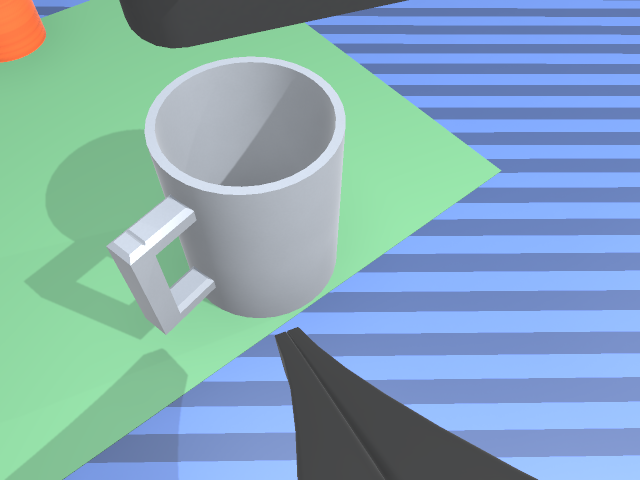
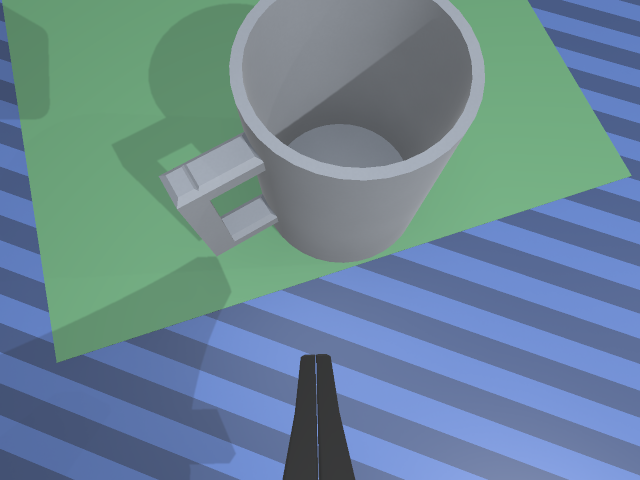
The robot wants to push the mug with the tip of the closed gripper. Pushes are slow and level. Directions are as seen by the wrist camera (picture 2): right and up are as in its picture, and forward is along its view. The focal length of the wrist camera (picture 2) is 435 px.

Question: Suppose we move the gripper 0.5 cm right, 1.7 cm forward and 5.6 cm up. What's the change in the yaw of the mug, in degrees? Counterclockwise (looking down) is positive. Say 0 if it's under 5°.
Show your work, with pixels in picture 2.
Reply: The push goes from [315, 367] to [331, 163].
In picture 2, it goes mostly up.
The center of mass is at [331, 157]. Projected to the push's height, it's at [335, 110].
The push's line passes through the center of mass.
Pushing up, through the center of mass, slides it with almost no turn.
Answer: 0

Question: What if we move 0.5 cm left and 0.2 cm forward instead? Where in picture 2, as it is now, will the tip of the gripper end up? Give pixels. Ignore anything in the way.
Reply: [296, 365]

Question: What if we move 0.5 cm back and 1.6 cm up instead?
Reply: [315, 308]

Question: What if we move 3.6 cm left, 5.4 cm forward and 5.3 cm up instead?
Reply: [223, 189]

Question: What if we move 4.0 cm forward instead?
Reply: [317, 334]

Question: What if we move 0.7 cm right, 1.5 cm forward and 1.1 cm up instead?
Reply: [341, 313]

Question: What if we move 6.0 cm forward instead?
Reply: [317, 323]

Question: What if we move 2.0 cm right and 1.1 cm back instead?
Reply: [399, 380]

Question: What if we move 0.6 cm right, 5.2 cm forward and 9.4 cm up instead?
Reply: [332, 81]
